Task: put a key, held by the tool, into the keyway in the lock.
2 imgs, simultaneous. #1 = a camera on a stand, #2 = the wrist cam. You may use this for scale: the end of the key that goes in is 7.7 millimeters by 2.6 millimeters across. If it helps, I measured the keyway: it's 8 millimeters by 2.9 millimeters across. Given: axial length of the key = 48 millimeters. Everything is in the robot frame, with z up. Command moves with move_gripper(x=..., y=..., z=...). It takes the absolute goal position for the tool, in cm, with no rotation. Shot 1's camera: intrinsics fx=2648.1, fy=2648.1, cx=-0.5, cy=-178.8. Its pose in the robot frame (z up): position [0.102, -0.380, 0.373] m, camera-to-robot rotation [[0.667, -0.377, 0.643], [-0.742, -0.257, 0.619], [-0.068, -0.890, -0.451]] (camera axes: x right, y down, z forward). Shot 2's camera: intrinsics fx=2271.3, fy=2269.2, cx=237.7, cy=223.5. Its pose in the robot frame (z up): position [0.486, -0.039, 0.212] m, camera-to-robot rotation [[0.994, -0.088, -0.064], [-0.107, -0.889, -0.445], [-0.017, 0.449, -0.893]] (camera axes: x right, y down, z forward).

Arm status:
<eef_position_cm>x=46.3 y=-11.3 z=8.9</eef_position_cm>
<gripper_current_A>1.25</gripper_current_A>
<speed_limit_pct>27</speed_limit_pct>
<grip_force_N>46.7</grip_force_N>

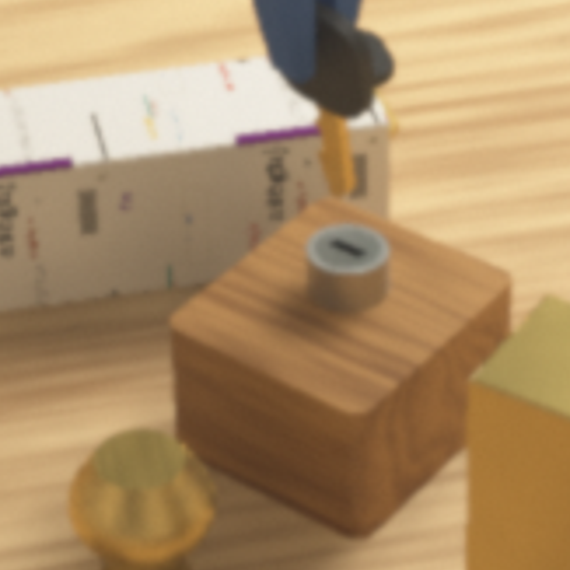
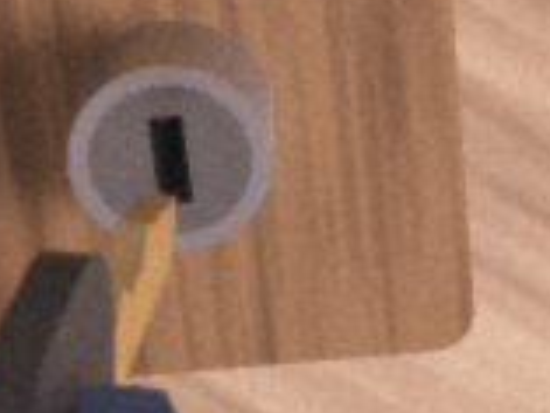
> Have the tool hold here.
move_gripper(x=46.3, y=-11.3, z=8.9)
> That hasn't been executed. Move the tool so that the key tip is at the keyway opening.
move_gripper(x=46.3, y=-11.5, z=7.6)
